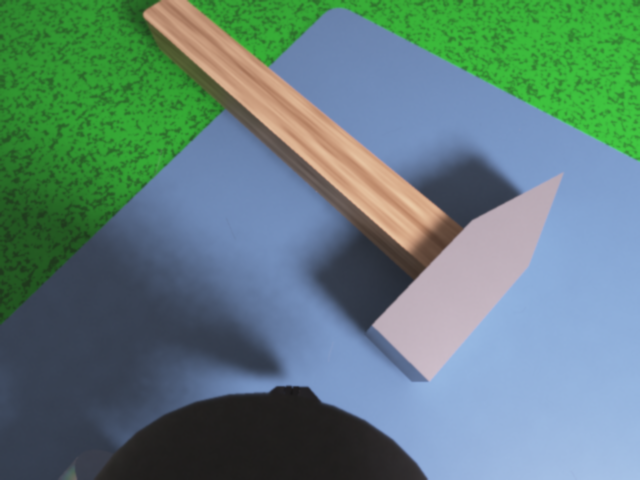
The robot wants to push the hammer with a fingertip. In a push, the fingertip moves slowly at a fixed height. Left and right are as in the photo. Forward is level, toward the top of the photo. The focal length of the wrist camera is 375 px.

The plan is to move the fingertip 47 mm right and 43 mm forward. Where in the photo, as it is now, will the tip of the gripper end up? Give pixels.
(414, 273)

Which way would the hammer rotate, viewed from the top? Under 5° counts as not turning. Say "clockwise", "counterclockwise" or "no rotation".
no rotation

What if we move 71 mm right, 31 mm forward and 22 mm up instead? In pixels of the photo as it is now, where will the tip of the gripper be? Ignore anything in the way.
(507, 290)
